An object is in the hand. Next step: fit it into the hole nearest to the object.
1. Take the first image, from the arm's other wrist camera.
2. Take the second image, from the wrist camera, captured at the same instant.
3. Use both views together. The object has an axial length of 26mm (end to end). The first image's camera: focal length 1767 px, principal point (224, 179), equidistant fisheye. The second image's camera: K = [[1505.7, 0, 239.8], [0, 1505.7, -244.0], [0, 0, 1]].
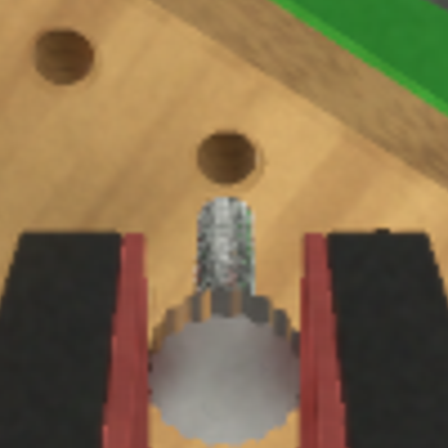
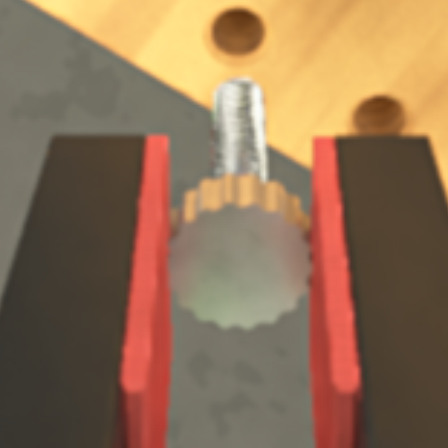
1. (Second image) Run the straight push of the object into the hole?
Yes. It's lined up and straight, so guide it straight in.
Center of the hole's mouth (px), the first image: (226, 162)
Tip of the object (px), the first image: (225, 219)
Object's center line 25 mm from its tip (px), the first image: (225, 378)
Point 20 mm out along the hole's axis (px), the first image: (224, 270)
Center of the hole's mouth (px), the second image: (238, 36)
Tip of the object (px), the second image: (239, 98)
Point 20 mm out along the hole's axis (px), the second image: (239, 142)
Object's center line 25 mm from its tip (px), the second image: (238, 261)
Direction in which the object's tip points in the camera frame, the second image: [0.00, -0.31, 0.95]
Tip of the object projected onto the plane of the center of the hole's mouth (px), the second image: (238, 38)
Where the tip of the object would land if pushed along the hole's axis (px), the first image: (226, 159)

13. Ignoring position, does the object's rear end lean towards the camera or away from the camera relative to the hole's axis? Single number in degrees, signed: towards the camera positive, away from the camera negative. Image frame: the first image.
0

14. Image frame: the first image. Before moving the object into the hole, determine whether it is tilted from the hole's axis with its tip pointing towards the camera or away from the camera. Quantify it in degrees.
0°
